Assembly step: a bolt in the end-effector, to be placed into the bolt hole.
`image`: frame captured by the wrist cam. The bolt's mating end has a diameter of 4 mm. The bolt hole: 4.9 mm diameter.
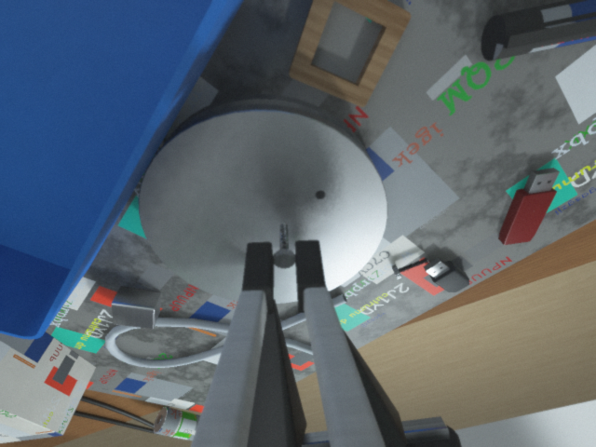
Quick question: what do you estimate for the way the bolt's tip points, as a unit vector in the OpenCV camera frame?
[-0.05, -0.66, 0.75]
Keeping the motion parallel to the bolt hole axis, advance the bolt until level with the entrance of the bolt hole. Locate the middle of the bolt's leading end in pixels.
x=283, y=221
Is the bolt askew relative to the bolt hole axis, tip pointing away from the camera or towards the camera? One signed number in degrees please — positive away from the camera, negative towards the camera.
-2
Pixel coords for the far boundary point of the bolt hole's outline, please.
x=320, y=199
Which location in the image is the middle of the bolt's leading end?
x=283, y=225
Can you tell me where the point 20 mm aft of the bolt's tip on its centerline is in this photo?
x=284, y=256
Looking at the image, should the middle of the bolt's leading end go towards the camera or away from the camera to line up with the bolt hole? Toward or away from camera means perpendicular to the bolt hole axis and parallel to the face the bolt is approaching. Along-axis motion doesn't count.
towards
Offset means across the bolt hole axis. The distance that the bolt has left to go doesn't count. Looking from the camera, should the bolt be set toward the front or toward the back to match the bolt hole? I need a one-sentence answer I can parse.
It should be set toward the front.
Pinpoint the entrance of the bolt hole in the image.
x=320, y=194
